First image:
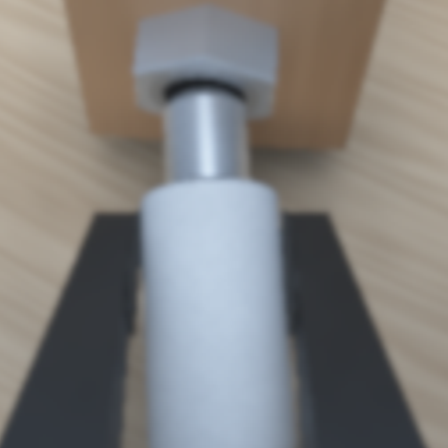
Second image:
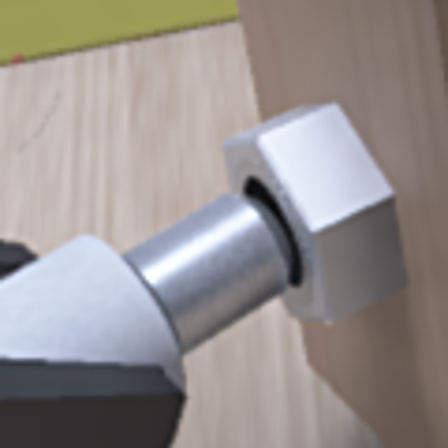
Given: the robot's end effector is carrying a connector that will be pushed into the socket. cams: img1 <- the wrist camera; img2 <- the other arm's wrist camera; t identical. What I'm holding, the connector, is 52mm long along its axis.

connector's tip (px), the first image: [203, 100]
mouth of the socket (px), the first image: [204, 96]
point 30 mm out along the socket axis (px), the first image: [185, 318]
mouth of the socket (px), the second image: [273, 231]
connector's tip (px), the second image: [267, 234]
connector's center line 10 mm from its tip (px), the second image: [170, 294]
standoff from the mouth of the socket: 0.6 mm
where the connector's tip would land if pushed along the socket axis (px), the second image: [273, 231]
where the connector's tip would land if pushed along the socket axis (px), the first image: [204, 96]

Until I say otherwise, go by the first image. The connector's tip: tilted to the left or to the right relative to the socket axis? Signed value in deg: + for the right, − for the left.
-7

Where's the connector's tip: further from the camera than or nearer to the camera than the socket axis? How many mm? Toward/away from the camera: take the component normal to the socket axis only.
0.0 mm

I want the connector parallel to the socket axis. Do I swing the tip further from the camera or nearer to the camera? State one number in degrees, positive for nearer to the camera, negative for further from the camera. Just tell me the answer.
-3
